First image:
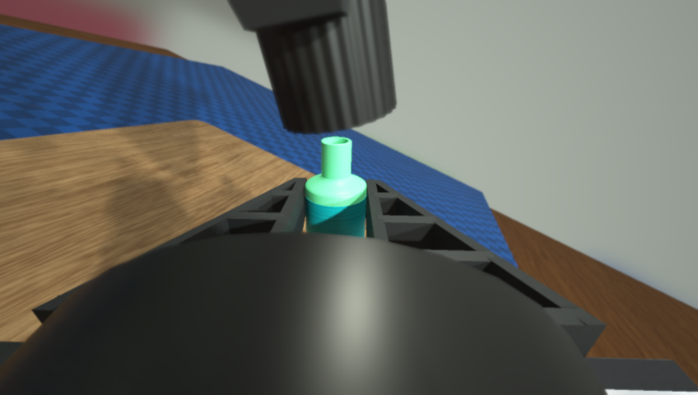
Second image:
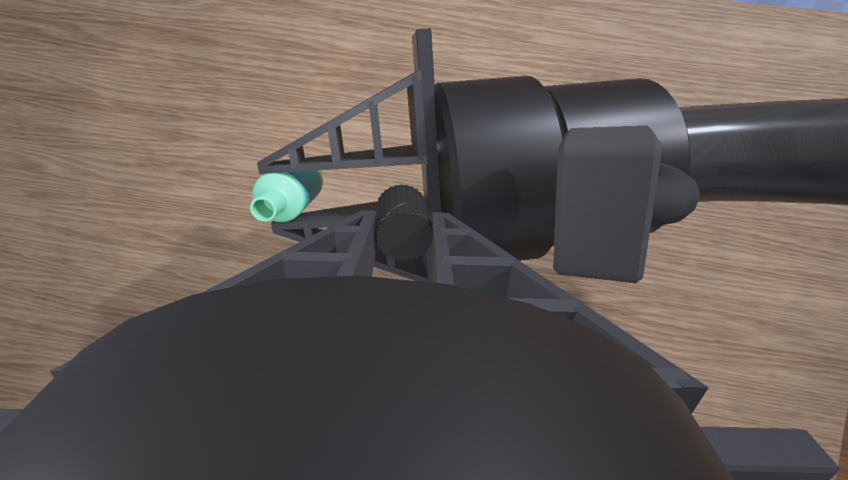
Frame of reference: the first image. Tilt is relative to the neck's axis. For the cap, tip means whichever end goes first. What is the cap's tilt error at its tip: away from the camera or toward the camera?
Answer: The tip is off by 5° away from the camera.

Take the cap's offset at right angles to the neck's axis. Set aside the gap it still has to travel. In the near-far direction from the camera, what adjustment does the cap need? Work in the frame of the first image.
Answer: Move it farther from the camera.

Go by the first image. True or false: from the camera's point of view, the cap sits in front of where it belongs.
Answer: True

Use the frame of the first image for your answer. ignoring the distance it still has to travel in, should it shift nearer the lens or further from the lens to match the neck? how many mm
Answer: further from the lens, 55.1 mm

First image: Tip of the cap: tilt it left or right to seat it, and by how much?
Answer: Left by 12°
